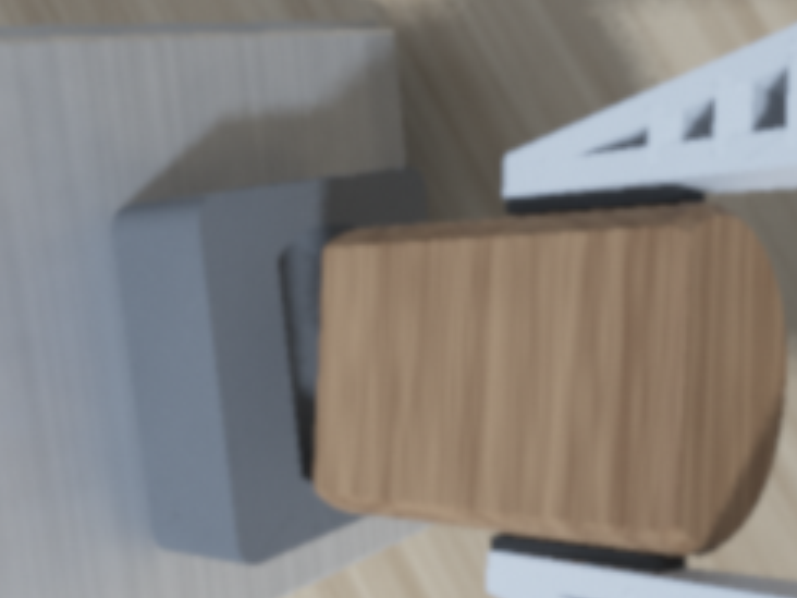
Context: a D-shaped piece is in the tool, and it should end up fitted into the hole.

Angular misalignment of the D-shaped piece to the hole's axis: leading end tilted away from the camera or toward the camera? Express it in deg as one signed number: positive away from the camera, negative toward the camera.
0
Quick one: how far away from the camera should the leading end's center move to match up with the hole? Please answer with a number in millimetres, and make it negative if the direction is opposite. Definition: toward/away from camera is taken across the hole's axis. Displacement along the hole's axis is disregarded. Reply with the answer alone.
8.6
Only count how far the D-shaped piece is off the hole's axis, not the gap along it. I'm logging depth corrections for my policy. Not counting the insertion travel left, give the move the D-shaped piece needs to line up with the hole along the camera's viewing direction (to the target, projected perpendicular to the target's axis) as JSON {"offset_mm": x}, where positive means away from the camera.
{"offset_mm": 8.6}
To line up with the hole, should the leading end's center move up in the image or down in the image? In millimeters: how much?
2.0 mm up
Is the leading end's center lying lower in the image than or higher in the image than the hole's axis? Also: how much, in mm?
2.0 mm lower
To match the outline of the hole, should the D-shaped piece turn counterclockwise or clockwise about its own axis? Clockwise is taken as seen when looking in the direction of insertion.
counterclockwise
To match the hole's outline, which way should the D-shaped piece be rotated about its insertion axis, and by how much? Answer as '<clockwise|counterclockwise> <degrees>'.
counterclockwise 13
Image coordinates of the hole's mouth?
(338, 355)
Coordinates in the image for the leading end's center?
(363, 371)
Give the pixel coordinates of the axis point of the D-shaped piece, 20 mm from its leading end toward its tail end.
(511, 375)
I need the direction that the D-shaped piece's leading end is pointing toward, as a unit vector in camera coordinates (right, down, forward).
[-0.69, -0.05, 0.72]
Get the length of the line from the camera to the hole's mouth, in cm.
16.6 cm
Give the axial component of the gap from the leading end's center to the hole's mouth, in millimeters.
10.8
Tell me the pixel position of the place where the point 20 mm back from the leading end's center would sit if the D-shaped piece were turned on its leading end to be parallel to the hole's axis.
(511, 375)
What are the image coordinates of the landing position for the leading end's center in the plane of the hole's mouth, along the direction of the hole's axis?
(294, 369)
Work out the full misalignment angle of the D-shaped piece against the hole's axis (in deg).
0
